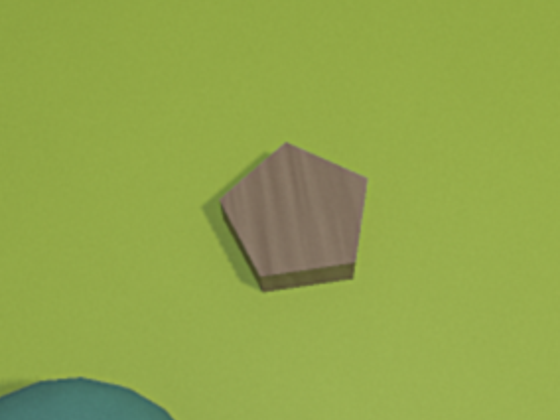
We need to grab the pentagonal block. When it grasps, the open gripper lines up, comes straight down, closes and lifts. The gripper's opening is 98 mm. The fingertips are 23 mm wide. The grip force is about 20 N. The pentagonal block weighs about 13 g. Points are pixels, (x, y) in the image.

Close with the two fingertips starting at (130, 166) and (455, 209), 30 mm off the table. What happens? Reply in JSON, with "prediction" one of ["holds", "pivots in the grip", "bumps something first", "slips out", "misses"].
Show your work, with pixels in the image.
Way in: clear.
Between the pads: nothing. They close 16 mm short of it.
Answer: {"prediction": "misses"}
